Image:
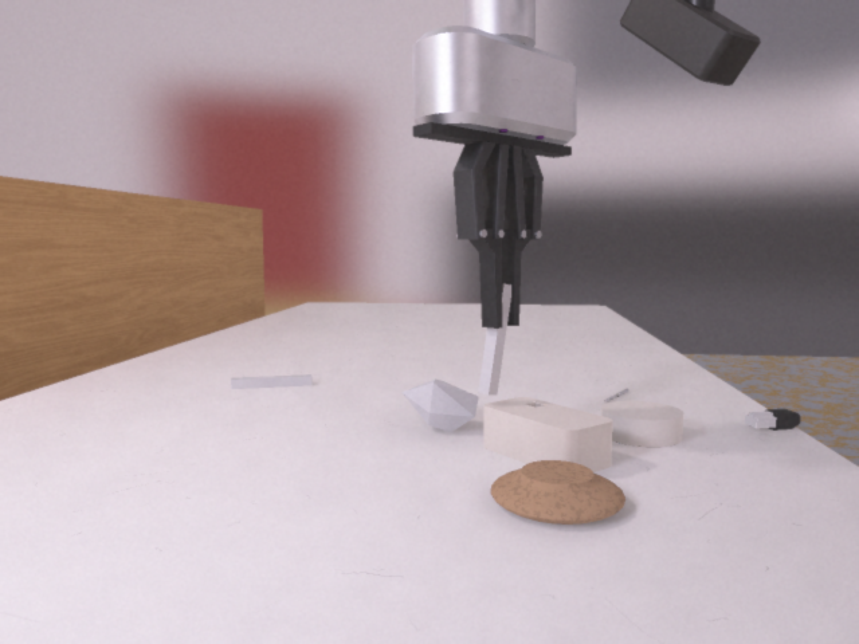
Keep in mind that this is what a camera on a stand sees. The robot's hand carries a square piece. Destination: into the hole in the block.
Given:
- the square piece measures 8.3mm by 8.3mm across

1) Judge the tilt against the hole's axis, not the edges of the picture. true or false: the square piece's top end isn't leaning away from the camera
false
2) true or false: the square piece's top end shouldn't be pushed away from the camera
true
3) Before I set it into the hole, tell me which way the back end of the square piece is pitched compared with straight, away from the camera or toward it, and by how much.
Away from the camera by 7°
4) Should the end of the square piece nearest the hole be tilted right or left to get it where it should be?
right
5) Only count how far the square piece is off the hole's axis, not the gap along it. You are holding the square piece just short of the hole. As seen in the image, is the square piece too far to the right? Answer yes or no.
No
